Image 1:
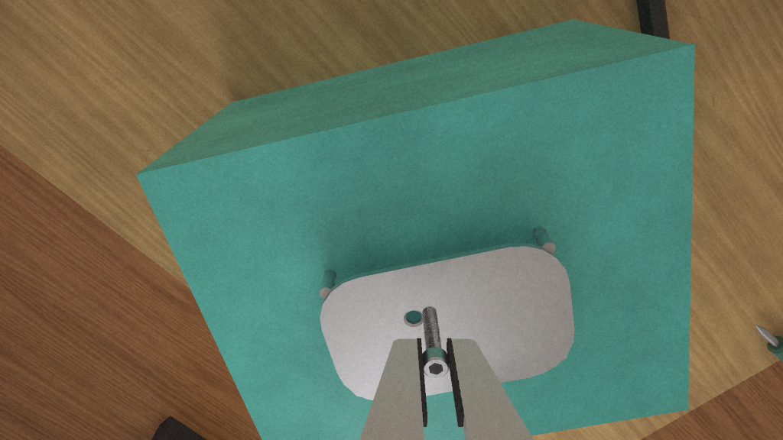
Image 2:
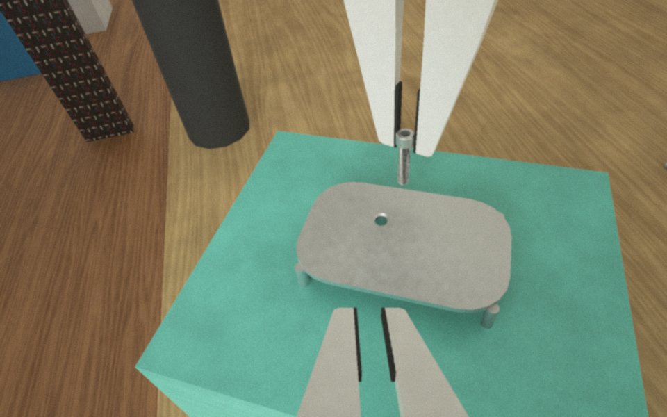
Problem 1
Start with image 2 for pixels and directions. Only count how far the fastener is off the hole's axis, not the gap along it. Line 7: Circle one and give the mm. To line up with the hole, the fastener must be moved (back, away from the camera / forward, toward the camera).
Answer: Forward, toward the camera, 10.7 mm

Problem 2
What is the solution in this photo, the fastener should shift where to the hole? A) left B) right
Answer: A
